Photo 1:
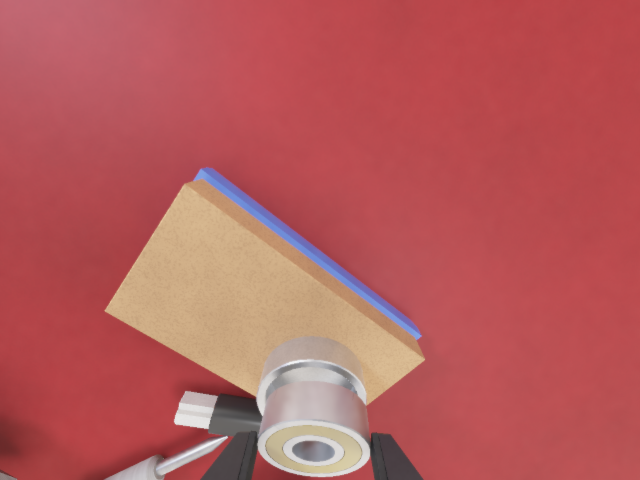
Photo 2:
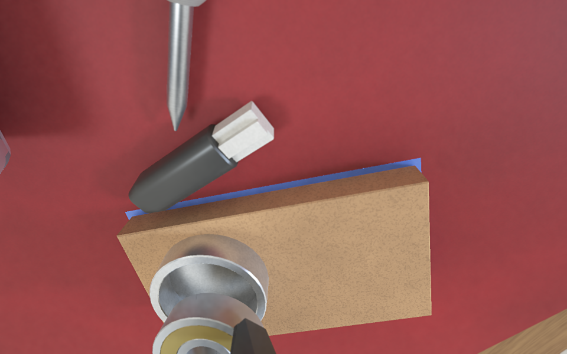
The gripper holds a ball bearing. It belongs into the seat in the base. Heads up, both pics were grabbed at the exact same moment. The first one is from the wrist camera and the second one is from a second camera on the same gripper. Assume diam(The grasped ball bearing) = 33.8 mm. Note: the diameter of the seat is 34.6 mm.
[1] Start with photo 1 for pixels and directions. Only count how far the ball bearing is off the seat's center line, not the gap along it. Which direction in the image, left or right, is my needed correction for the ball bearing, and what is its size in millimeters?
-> Left, 2 mm
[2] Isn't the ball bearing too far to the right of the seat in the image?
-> Yes
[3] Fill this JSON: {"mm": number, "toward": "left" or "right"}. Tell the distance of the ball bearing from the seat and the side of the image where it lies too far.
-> {"mm": 2, "toward": "right"}
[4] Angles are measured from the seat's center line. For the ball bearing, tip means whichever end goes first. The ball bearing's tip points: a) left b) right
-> b
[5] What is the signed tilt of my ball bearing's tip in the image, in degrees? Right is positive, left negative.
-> 2°
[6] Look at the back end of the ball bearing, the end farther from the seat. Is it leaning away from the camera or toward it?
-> Away
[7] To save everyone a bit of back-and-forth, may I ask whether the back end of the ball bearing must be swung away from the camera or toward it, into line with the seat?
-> Toward
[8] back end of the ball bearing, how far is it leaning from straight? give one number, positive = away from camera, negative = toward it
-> +8°
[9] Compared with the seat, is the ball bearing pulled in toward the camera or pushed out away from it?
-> Pulled in
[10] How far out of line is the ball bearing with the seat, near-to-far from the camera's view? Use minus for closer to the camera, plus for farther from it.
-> -7 mm
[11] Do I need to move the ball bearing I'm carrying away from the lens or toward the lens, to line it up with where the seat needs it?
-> I need to move it away from the lens.
